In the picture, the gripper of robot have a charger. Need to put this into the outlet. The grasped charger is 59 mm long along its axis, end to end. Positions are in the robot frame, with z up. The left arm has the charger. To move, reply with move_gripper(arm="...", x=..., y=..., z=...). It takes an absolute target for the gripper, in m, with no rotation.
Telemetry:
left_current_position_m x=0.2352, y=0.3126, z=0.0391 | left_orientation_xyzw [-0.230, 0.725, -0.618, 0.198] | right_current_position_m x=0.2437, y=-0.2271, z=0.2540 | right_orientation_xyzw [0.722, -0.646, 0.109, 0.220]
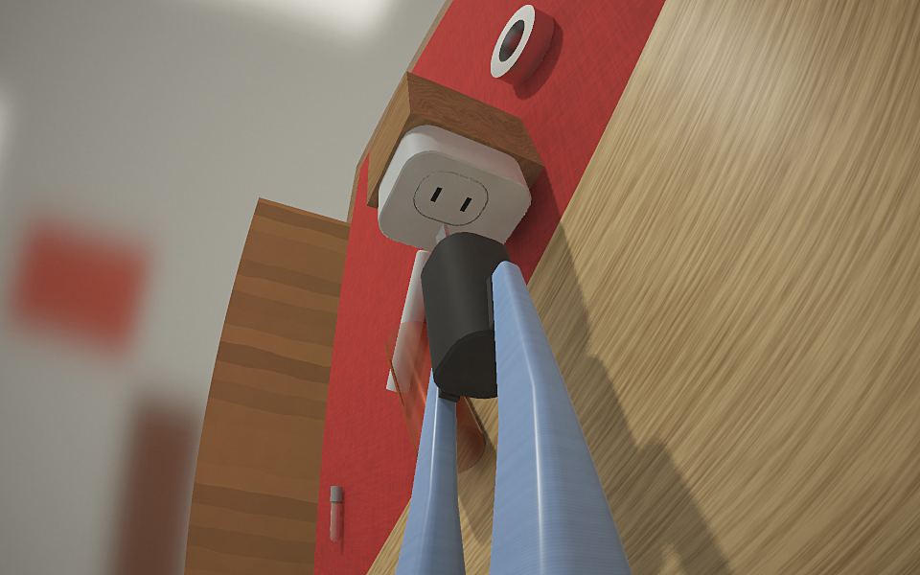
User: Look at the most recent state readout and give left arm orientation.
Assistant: [-0.230, 0.725, -0.618, 0.198]
